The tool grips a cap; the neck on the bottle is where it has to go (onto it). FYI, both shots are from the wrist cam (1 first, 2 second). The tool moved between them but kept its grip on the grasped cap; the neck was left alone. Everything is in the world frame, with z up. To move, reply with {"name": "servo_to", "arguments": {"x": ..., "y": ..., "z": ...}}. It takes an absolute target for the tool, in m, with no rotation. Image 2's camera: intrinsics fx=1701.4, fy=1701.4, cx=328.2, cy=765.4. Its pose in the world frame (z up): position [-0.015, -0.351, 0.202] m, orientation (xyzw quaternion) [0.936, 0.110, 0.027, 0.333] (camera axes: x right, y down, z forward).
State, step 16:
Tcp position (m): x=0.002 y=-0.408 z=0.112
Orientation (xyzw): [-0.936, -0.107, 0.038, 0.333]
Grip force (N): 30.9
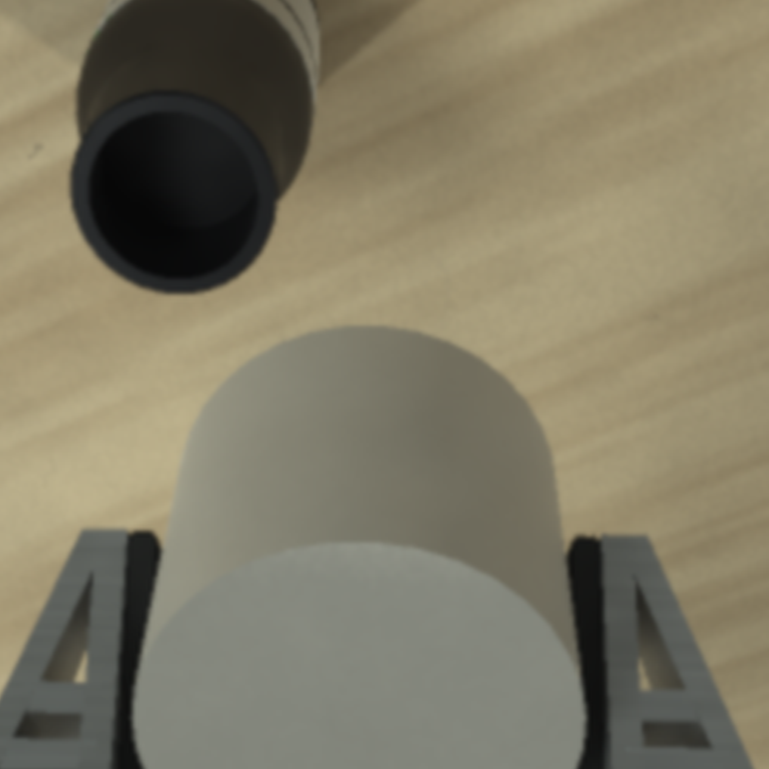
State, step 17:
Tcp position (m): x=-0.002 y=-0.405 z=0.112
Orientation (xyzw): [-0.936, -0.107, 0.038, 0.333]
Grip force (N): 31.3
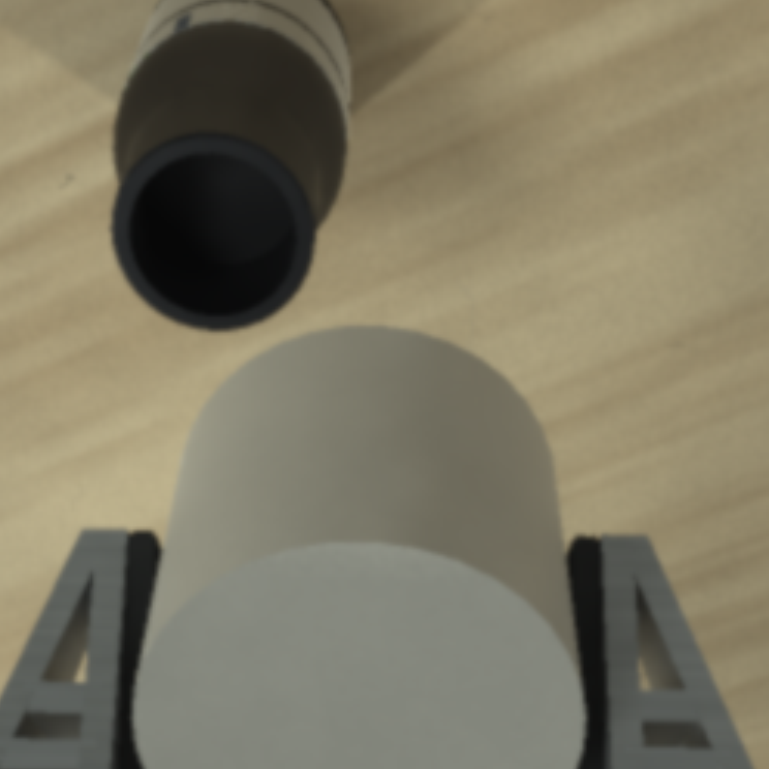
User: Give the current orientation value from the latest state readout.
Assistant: [-0.936, -0.107, 0.038, 0.333]
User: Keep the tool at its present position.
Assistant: {"name": "servo_to", "arguments": {"x": -0.002, "y": -0.405, "z": 0.112}}
